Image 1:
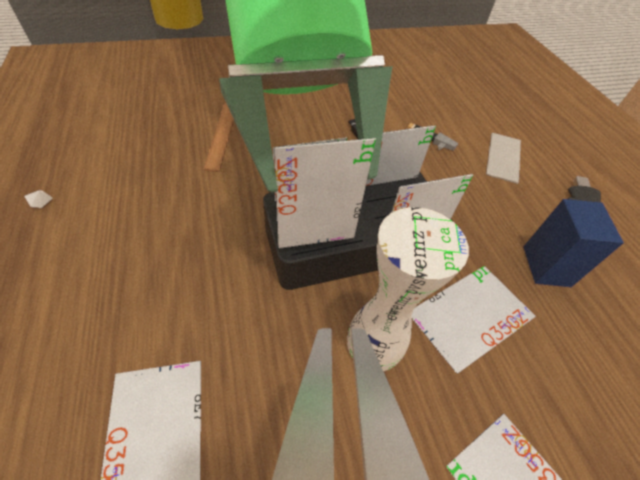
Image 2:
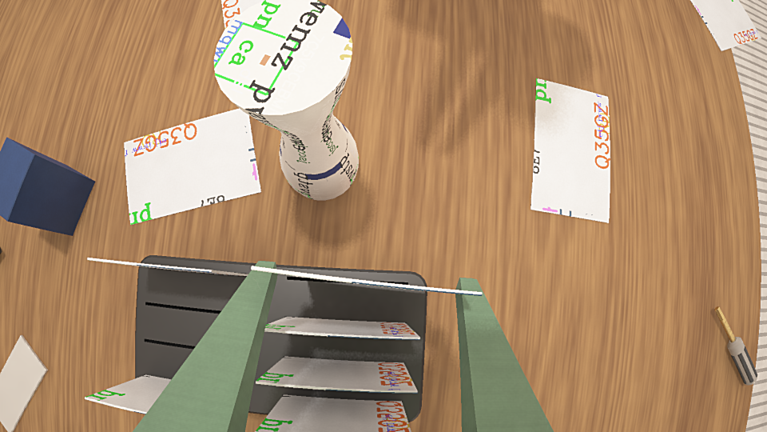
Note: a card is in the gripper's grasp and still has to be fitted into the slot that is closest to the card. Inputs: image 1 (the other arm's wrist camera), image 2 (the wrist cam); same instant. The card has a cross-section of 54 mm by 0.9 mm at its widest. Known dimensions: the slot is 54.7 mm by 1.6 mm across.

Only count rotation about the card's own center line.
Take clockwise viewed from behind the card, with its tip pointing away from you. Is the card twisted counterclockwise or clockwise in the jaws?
clockwise
